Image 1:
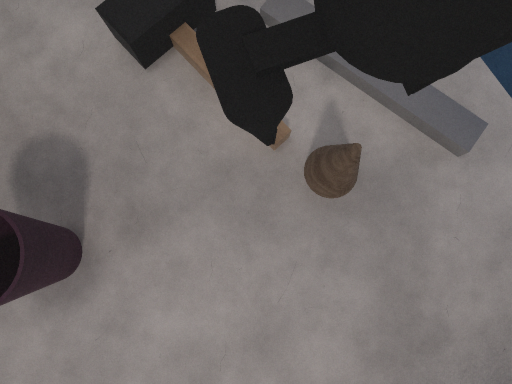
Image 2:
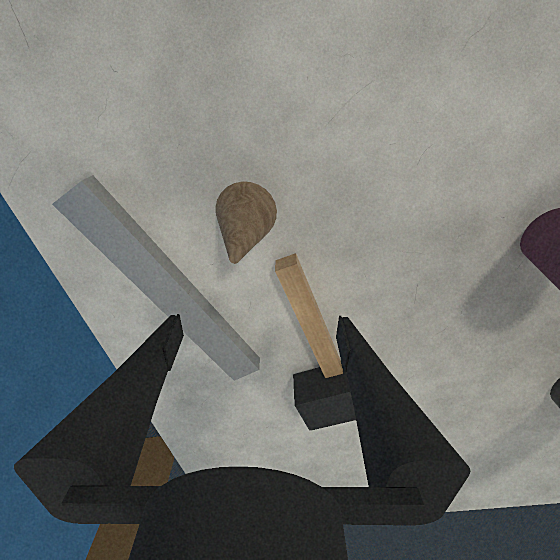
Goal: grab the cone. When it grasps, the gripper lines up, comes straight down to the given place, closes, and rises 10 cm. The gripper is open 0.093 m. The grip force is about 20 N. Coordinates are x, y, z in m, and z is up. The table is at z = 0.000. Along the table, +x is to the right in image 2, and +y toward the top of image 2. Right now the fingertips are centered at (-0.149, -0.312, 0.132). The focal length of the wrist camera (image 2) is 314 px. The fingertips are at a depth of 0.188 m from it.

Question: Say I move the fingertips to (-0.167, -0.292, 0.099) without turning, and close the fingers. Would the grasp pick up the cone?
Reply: No.

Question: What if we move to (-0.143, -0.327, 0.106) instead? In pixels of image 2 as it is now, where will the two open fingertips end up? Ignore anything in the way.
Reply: (204, 316) and (337, 317)

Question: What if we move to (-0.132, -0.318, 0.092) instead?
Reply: (222, 295) and (352, 296)

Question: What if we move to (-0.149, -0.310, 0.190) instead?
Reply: (147, 407) and (357, 408)

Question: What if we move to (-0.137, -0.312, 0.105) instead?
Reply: (210, 298) and (348, 299)

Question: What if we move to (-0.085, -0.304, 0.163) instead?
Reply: (291, 353) and (476, 354)

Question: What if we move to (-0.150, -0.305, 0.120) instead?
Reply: (183, 302) and (333, 304)

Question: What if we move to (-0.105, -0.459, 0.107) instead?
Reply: (264, 430) and (365, 430)

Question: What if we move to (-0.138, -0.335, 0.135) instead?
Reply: (204, 356) and (351, 357)
